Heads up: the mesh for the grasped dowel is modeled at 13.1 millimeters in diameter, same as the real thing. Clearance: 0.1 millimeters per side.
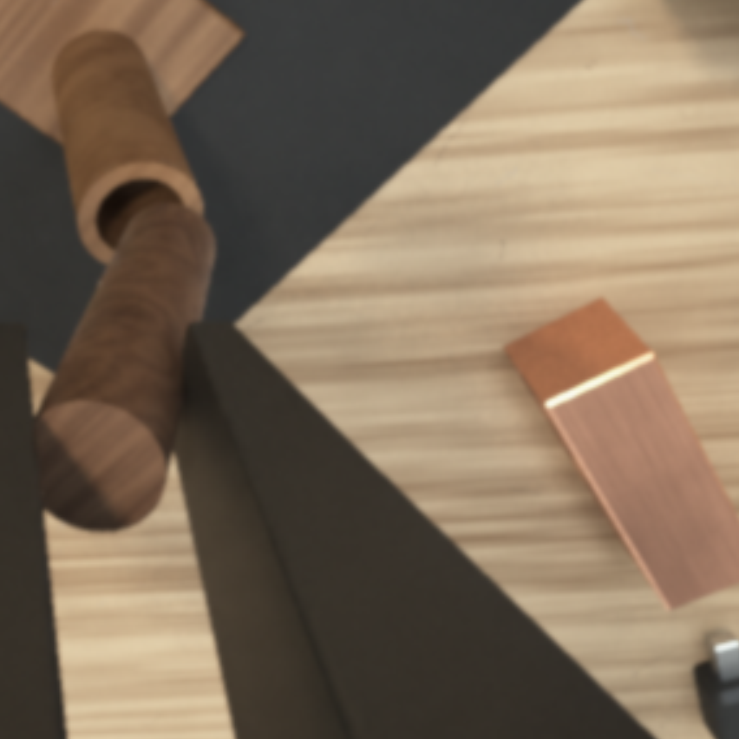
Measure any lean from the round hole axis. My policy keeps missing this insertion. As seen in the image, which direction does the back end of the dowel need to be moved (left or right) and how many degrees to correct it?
Right, 11 degrees

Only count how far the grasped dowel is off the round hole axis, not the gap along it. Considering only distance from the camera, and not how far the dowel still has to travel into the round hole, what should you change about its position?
Move it closer to the camera

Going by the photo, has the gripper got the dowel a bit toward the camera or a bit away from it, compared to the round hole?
A bit away from the camera, 1.7 mm.

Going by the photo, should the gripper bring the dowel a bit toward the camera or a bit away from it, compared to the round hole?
A bit toward the camera, 1.7 mm.

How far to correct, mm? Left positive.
2.6 mm

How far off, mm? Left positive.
-2.6 mm

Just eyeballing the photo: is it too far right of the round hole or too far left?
It's too far right.

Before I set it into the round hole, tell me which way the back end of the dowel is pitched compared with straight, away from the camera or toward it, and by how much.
Toward the camera by 17°

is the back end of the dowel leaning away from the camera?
no
